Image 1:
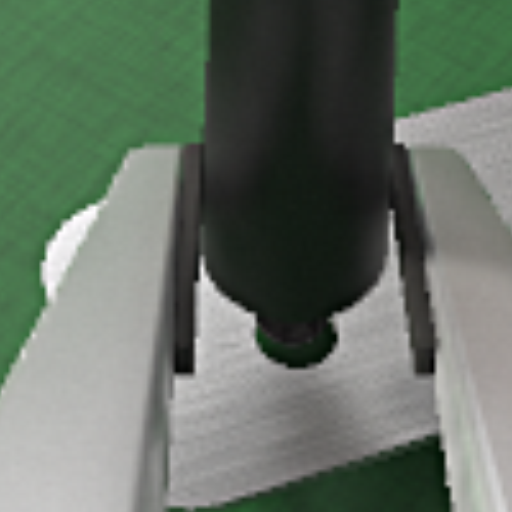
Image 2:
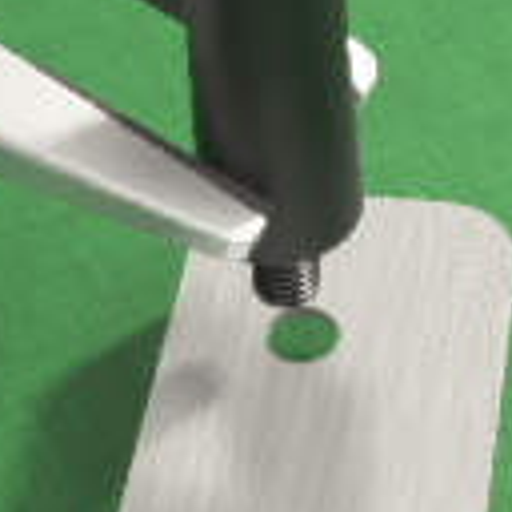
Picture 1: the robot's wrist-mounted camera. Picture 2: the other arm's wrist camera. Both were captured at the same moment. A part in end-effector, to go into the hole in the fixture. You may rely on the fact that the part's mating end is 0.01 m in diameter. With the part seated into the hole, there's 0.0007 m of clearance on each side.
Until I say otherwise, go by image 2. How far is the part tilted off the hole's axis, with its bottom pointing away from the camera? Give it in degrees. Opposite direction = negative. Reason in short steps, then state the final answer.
Bottom at [286, 285]
30 mm back along its center line: [274, 119]
If it were straight, that would be at [274, 119]
The difference has a component of 0.0 px towards the camera
At about 5.21 px/mm, that's 0.0 / 5.21 = 0.0 mm
Its tail end leans asin(0.0 / 30) = 0° that way
So: 0
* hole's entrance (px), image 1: [296, 332]
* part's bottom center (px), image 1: [291, 314]
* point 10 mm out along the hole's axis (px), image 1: [298, 289]
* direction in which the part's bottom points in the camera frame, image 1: [0.00, 0.65, 0.76]
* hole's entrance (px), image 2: [301, 334]
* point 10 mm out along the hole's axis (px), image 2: [298, 285]
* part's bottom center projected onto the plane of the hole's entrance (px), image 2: [289, 324]
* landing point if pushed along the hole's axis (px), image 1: [289, 349]
